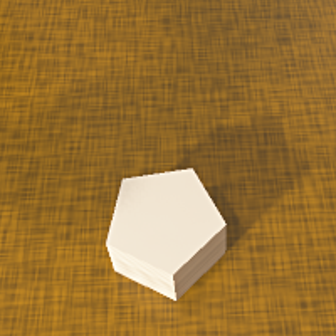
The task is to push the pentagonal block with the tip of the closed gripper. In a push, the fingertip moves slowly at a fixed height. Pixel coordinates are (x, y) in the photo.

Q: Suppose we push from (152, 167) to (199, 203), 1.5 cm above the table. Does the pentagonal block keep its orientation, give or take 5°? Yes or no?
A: No
